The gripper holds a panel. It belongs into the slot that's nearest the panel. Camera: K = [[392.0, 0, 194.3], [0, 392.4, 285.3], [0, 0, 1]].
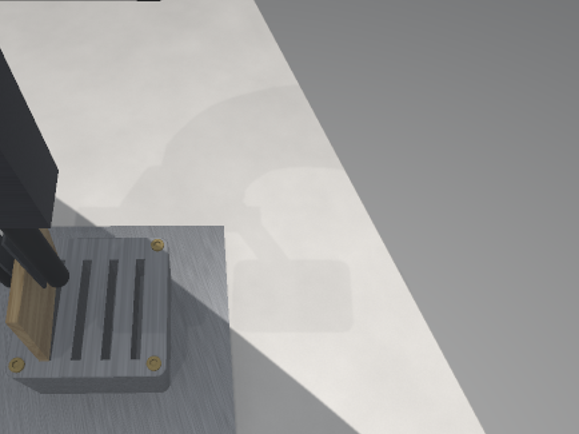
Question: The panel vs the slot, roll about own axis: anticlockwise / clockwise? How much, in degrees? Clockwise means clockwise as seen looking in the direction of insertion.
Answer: 3° anticlockwise
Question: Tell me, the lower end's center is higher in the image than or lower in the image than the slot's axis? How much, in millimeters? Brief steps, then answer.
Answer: Lower end at x=49, y=306, slot at x=53, y=306
Gap along the axis ≈ 8.3 mm
Pushed straight in, it lands at x=55, y=312
Its miss has a component of 5.8 px toward the bottom of the picture
Scale that way ≈ 1.97 px/mm
Offset = 5.8 / 1.97 = 2.9 mm
Answer: 2.9 mm lower
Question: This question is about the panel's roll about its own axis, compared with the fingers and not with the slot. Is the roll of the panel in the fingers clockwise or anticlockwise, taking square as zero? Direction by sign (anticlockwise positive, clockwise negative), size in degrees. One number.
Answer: 3
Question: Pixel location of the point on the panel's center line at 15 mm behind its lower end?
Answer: x=42, y=292
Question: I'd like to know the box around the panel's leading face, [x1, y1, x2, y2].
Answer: [39, 256, 58, 361]
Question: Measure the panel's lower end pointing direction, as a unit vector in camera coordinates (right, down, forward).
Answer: [-0.12, 0.43, 0.89]
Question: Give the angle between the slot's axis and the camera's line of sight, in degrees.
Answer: 29
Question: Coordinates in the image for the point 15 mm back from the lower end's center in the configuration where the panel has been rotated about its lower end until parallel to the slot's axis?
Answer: x=38, y=292
